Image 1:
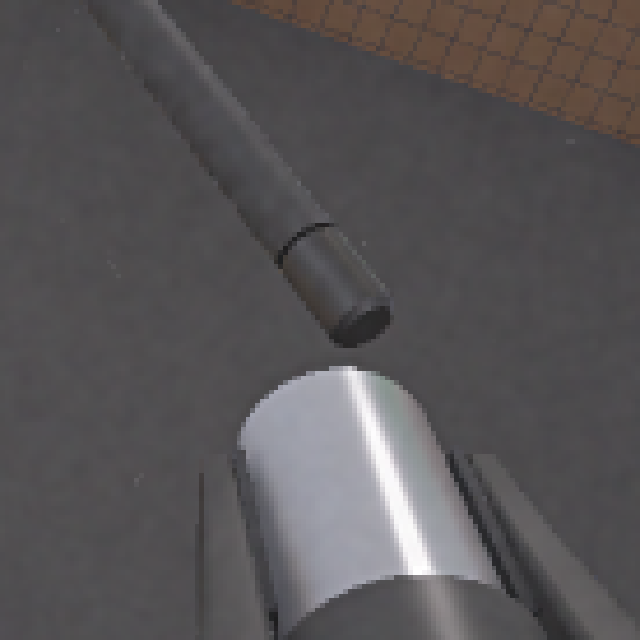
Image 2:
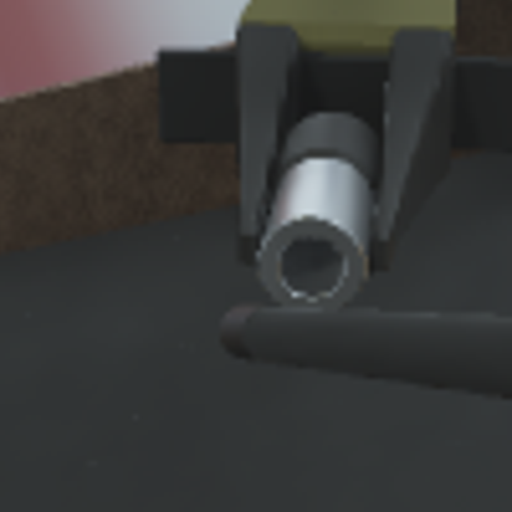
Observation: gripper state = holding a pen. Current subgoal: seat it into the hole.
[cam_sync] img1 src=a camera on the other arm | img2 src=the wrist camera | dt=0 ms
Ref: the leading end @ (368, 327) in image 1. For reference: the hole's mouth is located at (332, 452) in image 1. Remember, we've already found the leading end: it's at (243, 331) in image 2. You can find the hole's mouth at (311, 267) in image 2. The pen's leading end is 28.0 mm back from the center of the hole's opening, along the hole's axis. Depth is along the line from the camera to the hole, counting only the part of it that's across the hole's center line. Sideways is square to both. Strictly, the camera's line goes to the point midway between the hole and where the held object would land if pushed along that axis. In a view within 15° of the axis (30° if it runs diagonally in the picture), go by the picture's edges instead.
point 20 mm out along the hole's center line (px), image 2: (302, 313)
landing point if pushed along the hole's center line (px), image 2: (261, 266)
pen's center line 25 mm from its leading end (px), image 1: (263, 191)
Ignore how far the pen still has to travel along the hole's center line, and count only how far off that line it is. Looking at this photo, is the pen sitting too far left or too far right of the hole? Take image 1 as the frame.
It's sitting too far right.
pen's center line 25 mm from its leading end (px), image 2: (295, 337)
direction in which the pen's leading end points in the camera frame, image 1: [0.41, 0.72, -0.56]
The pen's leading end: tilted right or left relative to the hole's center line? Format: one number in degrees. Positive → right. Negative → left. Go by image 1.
+14
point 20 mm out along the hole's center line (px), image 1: (302, 358)
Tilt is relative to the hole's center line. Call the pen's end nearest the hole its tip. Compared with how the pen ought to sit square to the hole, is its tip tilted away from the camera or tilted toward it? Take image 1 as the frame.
Away from the camera
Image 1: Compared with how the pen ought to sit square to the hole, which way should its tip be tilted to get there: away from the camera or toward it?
Toward it
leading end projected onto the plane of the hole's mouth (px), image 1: (421, 452)
